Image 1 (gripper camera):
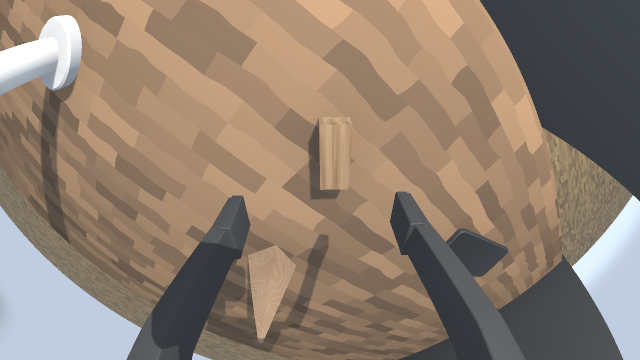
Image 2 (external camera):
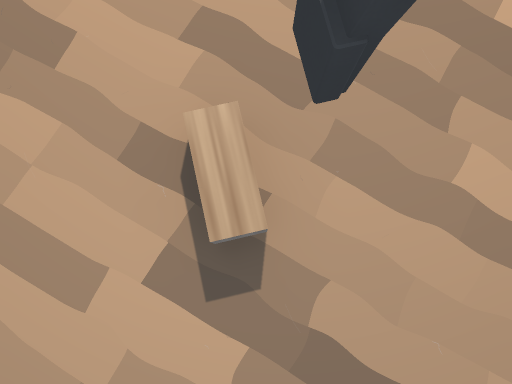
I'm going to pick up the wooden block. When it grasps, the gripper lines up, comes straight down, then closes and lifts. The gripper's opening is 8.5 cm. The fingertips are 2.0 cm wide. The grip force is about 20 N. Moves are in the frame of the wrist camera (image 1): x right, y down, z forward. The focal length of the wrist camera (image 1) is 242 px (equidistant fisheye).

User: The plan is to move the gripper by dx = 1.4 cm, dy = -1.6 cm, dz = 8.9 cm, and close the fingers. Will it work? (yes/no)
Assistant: yes

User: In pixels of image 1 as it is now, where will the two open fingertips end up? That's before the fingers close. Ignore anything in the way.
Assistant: (289, 181) and (379, 179)

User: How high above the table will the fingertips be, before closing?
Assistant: 1.0 cm
